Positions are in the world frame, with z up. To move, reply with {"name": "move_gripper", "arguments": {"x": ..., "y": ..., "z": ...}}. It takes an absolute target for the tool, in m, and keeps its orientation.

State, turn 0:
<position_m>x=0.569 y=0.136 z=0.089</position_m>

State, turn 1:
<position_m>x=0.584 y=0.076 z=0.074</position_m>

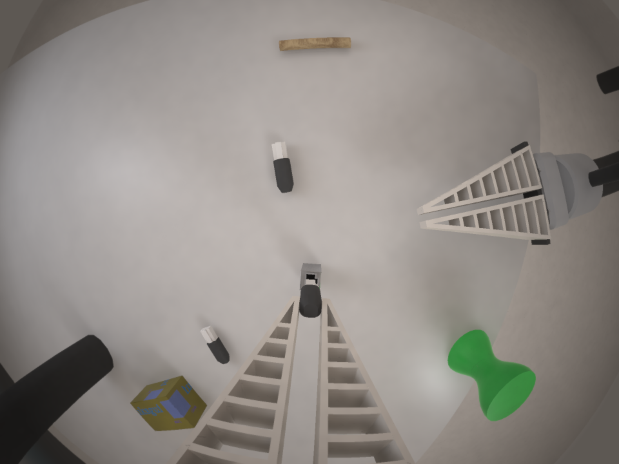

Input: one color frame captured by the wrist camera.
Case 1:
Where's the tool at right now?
x=0.584 y=0.076 z=0.074
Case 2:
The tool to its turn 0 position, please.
{"name": "move_gripper", "arguments": {"x": 0.569, "y": 0.136, "z": 0.089}}
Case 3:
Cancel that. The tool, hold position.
{"name": "move_gripper", "arguments": {"x": 0.584, "y": 0.076, "z": 0.074}}
